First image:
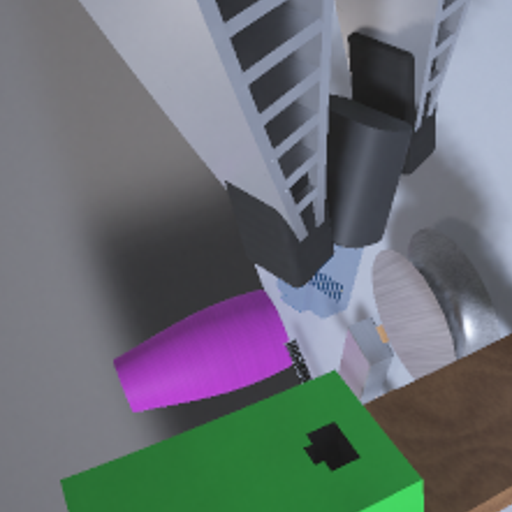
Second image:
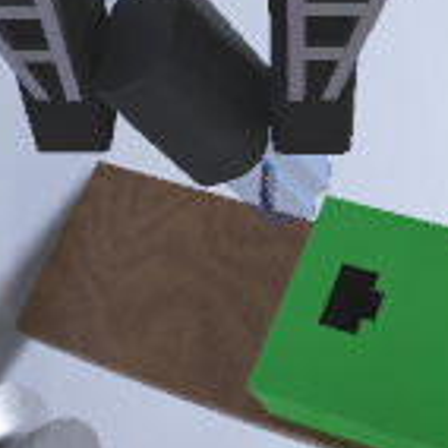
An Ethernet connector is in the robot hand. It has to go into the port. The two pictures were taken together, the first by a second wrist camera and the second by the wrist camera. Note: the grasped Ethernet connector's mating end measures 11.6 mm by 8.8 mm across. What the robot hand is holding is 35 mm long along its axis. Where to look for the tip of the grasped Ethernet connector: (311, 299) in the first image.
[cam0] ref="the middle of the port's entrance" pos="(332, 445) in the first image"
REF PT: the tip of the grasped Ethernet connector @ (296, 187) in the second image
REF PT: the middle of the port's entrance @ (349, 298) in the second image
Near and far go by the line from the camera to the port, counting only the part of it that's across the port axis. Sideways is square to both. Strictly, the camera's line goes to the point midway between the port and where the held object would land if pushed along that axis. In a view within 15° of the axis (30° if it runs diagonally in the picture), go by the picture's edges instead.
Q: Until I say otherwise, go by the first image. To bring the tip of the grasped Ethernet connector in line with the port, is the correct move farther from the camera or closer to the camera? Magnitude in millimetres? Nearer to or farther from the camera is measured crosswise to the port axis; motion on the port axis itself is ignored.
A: 0.3 mm closer

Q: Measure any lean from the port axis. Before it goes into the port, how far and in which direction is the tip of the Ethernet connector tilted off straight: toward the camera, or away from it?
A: 8° toward the camera

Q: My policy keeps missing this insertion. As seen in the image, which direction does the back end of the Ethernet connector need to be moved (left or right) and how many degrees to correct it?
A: Left, 20 degrees

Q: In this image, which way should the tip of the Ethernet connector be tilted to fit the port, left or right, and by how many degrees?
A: Right, 20 degrees

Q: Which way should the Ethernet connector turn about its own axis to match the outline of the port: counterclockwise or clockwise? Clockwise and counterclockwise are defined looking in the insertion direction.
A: Clockwise

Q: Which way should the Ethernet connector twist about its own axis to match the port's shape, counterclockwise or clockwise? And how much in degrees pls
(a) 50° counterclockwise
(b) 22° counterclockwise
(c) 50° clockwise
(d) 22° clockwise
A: d
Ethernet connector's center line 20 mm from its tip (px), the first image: (336, 197)
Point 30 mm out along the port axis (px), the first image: (315, 347)
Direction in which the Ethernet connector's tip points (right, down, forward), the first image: [-0.27, 0.91, 0.33]
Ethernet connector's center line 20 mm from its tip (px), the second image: (212, 103)
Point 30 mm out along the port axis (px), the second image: (317, 224)
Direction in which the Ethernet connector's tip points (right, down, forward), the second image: [0.52, 0.56, 0.64]
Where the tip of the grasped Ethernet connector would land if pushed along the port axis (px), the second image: (345, 297)
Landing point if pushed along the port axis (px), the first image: (335, 444)
